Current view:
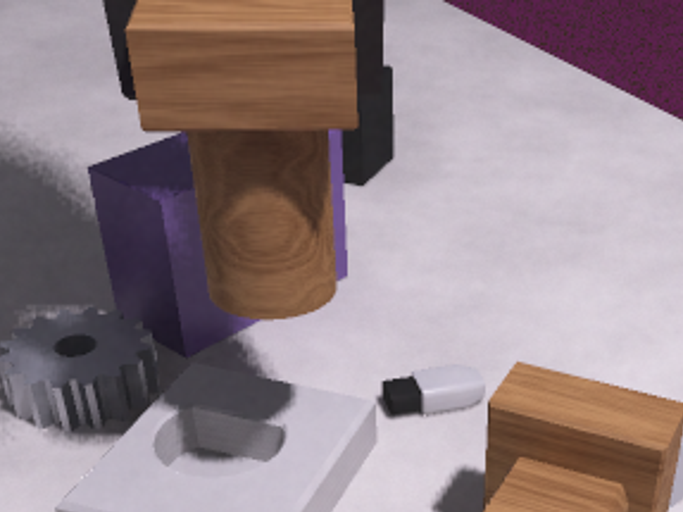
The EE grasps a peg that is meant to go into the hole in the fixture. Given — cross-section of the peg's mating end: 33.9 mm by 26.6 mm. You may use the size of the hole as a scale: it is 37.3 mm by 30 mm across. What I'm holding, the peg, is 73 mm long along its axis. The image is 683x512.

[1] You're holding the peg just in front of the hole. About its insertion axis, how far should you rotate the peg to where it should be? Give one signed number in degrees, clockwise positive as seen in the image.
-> +24°
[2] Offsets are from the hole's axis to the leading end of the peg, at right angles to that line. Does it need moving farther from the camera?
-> No.
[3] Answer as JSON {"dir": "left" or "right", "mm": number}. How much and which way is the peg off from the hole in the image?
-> {"dir": "right", "mm": 19.6}
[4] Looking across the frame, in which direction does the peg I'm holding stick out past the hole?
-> To the right.
